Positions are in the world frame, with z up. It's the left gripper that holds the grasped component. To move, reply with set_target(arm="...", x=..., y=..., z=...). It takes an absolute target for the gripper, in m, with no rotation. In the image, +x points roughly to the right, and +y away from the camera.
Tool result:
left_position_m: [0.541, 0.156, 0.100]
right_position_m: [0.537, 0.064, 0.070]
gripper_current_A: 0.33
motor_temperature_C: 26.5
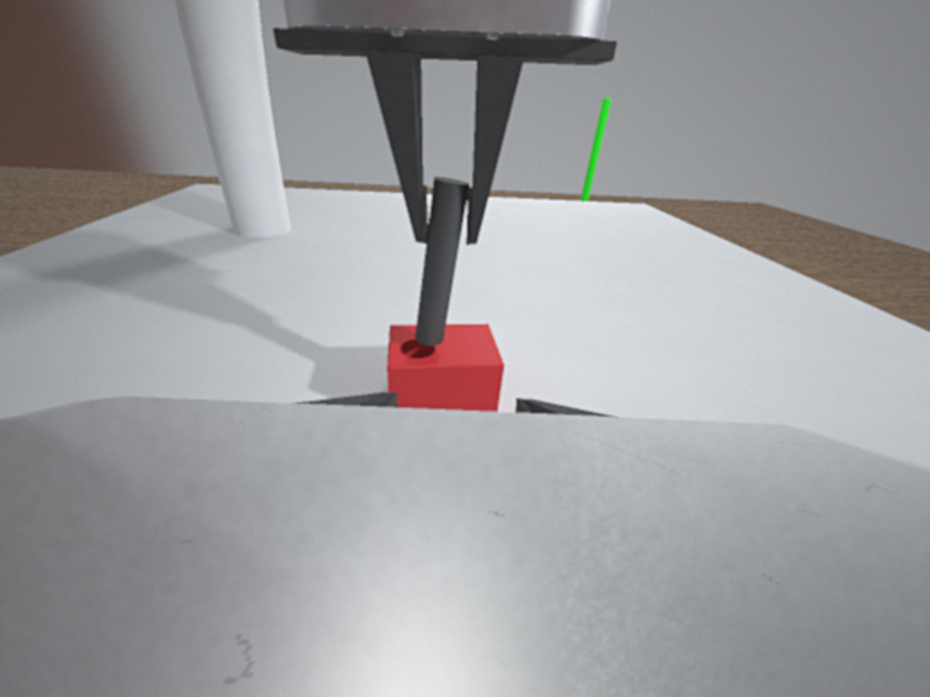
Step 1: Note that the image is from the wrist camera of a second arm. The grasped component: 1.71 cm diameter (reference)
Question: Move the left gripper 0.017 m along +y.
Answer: set_target(arm="left", x=0.541, y=0.173, z=0.100)
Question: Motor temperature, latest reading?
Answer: 26.5 C
